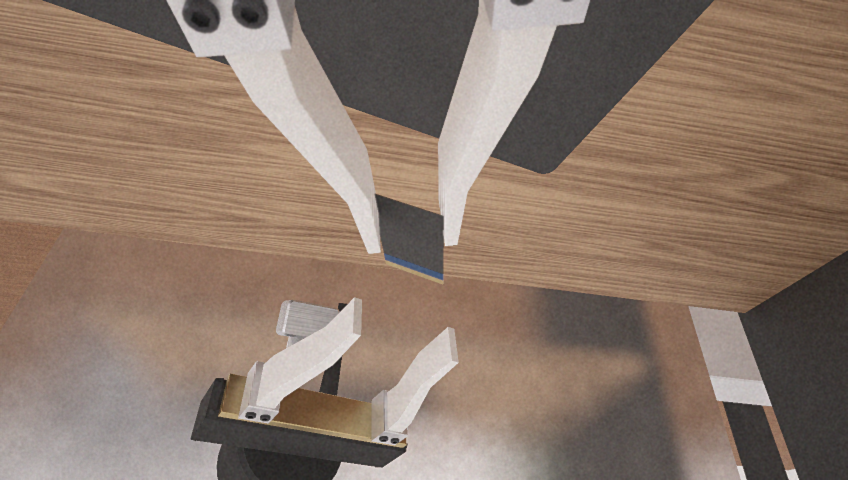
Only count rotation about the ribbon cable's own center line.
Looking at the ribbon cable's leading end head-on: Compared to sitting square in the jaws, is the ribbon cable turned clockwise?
no

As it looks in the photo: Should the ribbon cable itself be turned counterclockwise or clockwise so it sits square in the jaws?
counterclockwise
